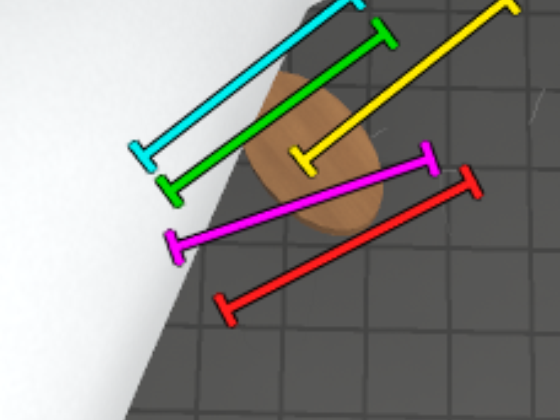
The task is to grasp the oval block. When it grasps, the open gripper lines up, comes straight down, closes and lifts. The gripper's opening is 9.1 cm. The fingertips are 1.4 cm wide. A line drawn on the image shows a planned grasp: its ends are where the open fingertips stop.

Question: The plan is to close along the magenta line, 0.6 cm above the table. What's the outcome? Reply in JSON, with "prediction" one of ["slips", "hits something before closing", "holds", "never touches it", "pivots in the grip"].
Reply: {"prediction": "holds"}
